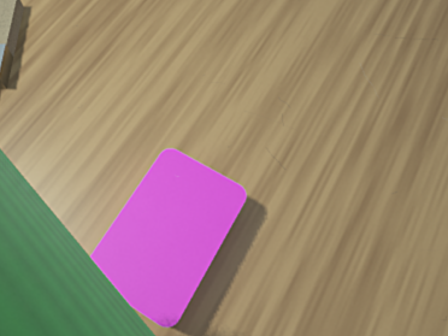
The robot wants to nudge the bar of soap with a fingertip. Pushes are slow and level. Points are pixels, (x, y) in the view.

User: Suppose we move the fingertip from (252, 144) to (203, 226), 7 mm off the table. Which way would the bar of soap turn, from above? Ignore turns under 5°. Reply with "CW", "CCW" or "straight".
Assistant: CW
